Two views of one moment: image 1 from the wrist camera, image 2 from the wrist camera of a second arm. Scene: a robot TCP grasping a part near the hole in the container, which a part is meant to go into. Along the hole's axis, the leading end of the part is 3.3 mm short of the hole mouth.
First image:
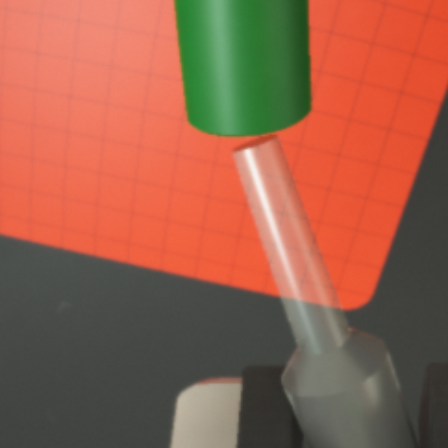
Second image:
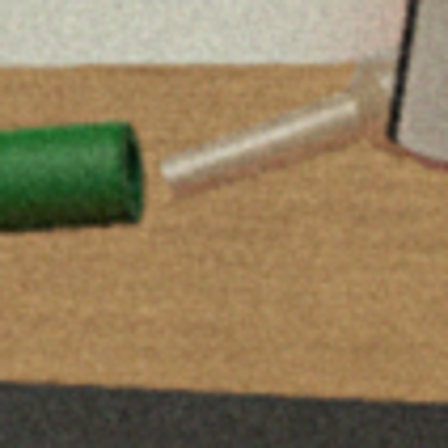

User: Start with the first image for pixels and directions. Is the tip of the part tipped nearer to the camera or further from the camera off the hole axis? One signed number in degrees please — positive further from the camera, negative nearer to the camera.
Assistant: +14
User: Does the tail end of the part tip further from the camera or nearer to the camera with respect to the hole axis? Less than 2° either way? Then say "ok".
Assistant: nearer
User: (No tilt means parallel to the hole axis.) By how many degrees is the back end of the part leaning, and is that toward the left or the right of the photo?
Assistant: 14°, toward the right.
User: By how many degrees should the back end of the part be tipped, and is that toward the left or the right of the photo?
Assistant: 14°, toward the left.
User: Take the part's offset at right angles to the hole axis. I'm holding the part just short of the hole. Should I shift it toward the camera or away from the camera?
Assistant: I should shift it toward the camera.
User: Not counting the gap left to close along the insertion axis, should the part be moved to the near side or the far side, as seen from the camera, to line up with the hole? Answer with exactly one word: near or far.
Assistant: near
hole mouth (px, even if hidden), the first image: (249, 114)
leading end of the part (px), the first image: (254, 142)
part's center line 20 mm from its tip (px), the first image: (321, 331)
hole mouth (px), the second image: (133, 172)
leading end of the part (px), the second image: (166, 181)
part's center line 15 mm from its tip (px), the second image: (301, 134)
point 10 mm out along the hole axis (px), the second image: (228, 165)
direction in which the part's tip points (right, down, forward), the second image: [-0.93, 0.34, -0.11]
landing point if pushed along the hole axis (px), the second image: (135, 183)
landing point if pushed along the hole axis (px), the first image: (251, 109)
